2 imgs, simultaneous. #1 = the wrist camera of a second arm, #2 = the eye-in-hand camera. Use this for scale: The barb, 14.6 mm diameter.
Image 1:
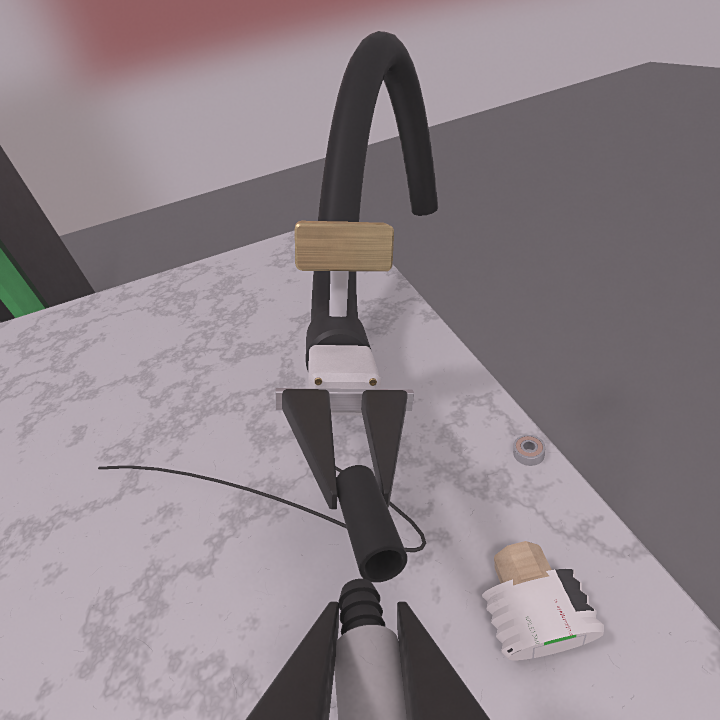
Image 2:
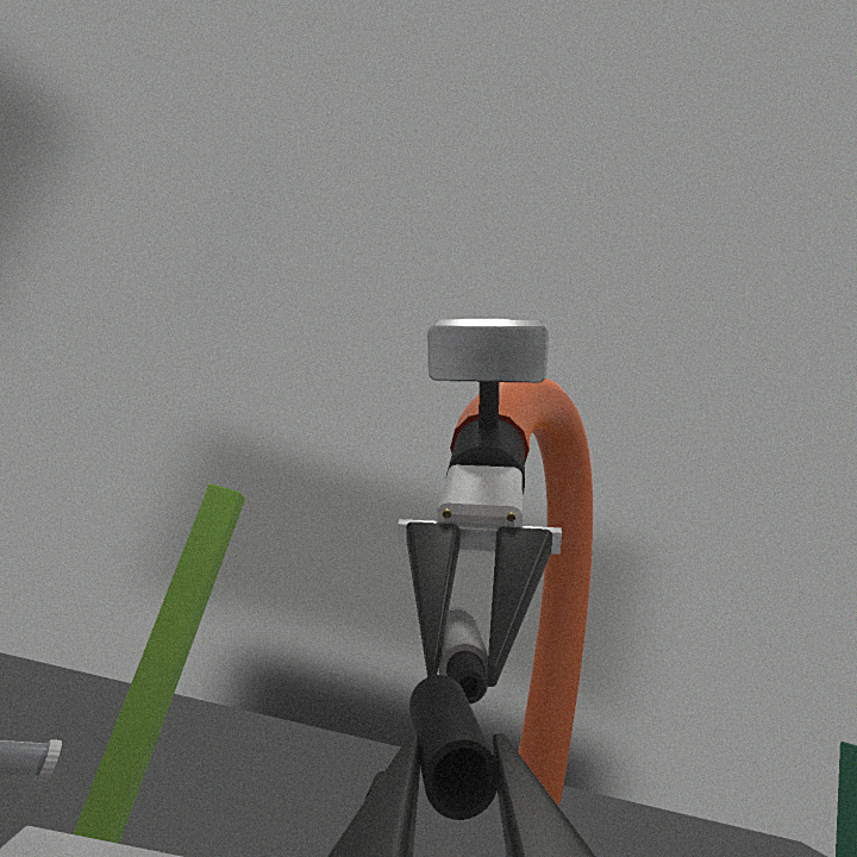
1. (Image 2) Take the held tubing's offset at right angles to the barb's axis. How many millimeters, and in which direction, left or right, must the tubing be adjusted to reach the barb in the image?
11.4 mm, right

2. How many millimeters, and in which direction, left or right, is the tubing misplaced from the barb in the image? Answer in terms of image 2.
11.4 mm, left
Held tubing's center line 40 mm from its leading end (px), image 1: [358, 492]
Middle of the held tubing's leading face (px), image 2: [437, 703]

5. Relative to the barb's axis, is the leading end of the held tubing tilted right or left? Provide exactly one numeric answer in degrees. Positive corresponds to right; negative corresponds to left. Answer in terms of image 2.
-6
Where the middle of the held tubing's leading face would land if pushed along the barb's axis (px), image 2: [437, 692]
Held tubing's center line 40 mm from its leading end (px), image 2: [457, 764]
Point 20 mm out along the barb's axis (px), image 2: [473, 709]
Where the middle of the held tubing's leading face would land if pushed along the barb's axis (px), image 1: [389, 589]
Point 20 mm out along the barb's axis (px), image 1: [351, 543]
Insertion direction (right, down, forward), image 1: [0.14, 0.46, -0.88]
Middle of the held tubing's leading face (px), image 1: [383, 565]
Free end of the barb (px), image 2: [468, 687]
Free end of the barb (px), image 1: [357, 589]

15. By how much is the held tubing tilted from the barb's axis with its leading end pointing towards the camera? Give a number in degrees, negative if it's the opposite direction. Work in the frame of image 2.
2

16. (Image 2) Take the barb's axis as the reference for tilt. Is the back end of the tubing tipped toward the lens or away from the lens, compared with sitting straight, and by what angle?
Away from the lens, 2°
